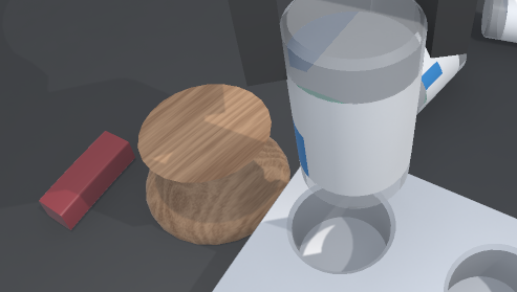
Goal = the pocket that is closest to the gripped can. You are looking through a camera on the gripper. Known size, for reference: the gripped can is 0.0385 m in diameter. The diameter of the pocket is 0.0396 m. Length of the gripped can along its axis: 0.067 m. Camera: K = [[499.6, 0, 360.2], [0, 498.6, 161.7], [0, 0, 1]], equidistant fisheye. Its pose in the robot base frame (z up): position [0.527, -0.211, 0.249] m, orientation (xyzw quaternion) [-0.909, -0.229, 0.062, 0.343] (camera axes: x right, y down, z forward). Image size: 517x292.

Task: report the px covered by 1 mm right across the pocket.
2.5
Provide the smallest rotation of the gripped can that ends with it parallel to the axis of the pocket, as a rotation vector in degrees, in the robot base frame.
[0, 0, 0]
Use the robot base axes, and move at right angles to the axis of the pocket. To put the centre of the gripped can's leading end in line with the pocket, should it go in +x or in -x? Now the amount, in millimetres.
-x, 1 mm
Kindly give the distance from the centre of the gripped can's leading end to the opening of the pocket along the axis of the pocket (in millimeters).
27 mm
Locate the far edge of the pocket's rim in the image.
(339, 182)
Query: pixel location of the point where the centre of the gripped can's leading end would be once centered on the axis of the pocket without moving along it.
(338, 186)
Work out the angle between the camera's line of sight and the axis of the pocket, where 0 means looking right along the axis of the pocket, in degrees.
29°
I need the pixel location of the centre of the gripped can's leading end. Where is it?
(355, 165)
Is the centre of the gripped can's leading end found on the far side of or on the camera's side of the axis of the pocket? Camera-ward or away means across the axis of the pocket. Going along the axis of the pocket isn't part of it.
far side
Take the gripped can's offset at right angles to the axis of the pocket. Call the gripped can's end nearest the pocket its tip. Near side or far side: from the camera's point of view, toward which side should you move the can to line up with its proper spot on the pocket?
Near side
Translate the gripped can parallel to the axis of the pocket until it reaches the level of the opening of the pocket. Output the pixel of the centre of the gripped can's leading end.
(355, 204)
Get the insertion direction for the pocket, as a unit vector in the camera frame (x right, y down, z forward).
[0.00, 0.59, 0.81]
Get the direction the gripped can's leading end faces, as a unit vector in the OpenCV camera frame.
[0.00, 0.59, 0.81]
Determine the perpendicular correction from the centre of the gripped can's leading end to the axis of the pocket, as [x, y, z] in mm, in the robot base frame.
[-0.9, -10.5, -1.0]
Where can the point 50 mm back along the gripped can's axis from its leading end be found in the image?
(353, 62)
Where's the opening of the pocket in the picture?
(341, 224)
